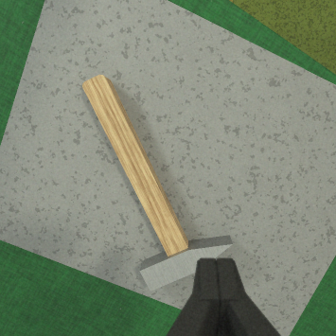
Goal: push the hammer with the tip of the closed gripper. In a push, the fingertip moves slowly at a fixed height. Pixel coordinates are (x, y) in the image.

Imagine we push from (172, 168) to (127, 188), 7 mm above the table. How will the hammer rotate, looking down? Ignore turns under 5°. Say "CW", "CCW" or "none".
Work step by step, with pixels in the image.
In the image, it goes mostly left.
The center of mass is at (176, 251).
The push's line passes above the center of mass.
Pushing left, above the center of mass, turns it counterclockwise.
Answer: CCW
